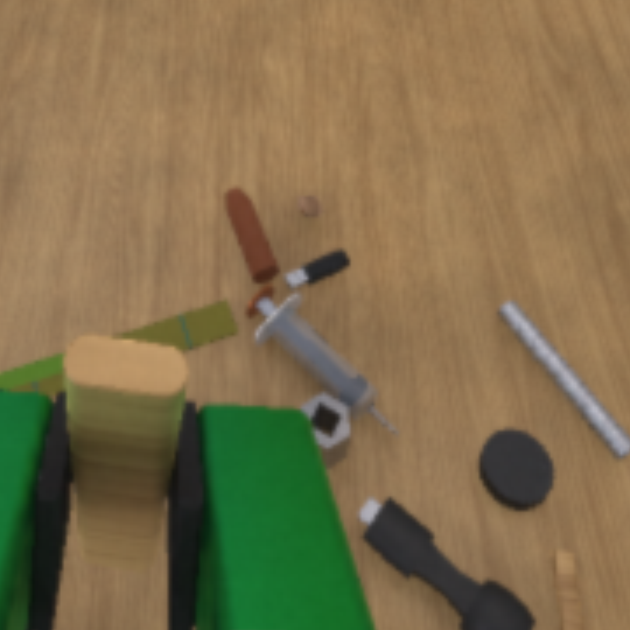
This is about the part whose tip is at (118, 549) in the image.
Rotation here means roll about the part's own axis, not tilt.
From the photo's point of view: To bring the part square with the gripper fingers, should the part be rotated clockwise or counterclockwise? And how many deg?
5° counterclockwise

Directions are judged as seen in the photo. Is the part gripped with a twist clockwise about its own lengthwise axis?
Yes

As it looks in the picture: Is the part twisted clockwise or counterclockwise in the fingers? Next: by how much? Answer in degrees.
5° clockwise
